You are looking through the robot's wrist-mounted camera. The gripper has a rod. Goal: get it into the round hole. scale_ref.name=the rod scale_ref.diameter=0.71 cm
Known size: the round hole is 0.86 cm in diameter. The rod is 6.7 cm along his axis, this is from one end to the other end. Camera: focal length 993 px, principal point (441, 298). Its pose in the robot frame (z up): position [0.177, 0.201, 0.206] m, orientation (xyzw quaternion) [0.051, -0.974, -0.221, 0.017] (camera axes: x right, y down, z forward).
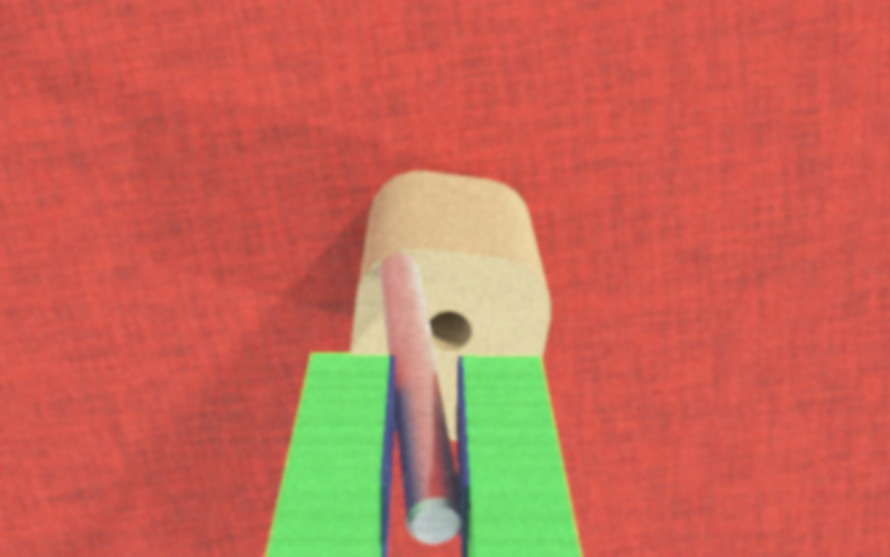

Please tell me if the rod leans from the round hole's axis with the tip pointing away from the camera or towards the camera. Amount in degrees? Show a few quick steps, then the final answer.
Tip at (398, 269)
50 mm back along its center line: (423, 439)
If it were straight, that would be at (387, 422)
The difference has a component of 17.4 px away from the camera
At about 6.34 px/mm, that's 17.4 / 6.34 = 2.7 mm
Its tail end leans asin(2.7 / 50) = 3° that way, so its tip points towards the camera
Final answer: towards, 3 degrees
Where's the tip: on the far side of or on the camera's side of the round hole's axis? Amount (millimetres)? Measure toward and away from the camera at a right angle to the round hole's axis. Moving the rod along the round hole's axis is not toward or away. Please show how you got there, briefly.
Tip at (398, 269), round hole at (448, 332)
Gap along the axis ≈ 1.5 mm
Pushed straight in, it lands at (398, 265)
Its miss has a component of 65.7 px towards the camera
Scale that way ≈ 4.95 px/mm
Offset = 65.7 / 4.95 = 13.3 mm
Final answer: camera's side, 13.3 mm
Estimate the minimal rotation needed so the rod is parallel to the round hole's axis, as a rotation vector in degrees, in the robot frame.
[3, 6, 0]
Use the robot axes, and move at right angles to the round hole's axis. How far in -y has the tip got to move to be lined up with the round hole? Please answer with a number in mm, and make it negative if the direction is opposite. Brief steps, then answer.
Move right ≈ 9.2 mm, along [-1.00, -0.09, 0.00]
Move away from the camera ≈ 13.3 mm, along [-0.09, 1.00, 0.00]
y: 9.2 × -0.09 + 13.3 × 1.0 = 12.5 mm
Final answer: -12.5
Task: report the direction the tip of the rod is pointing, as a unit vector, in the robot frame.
[0.10, -0.05, -0.99]
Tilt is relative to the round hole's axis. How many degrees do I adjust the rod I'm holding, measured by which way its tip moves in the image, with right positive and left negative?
6°
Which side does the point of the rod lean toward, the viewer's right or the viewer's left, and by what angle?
The viewer's left, 6°
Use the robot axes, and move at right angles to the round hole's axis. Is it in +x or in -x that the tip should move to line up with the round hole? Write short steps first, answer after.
Move right ≈ 9.2 mm, along [-1.00, -0.09, 0.00]
Move away from the camera ≈ 13.3 mm, along [-0.09, 1.00, 0.00]
x: 9.2 × -1.0 + 13.3 × -0.09 = -10.4 mm
Final answer: -x
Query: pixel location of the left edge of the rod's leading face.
(382, 269)
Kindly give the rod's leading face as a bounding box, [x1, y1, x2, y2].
[382, 254, 414, 283]
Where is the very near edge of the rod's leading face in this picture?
(398, 254)
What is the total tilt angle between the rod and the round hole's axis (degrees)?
6 degrees
